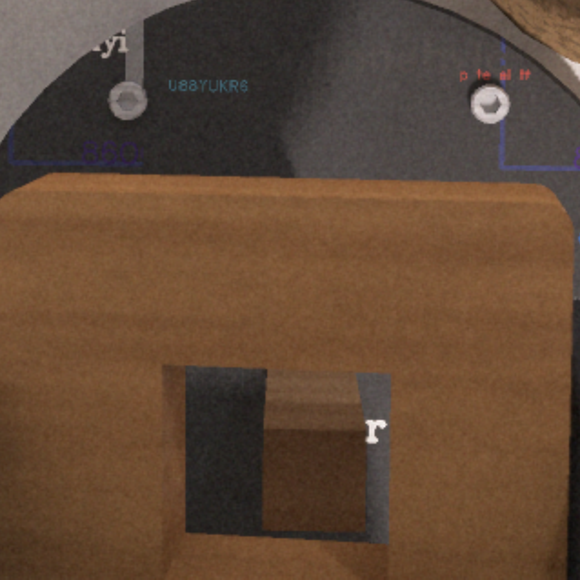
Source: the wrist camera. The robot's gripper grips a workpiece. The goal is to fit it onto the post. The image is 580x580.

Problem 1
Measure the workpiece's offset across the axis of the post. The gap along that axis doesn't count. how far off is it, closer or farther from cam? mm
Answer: closer, 6.6 mm
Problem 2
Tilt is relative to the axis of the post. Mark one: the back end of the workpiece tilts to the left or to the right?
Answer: left
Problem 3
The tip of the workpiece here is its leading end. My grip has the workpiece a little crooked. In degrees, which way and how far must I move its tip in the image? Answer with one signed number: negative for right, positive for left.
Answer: 6°
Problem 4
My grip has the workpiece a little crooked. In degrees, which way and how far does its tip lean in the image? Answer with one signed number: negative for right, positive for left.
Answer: -6°
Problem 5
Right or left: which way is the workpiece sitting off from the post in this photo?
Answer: left
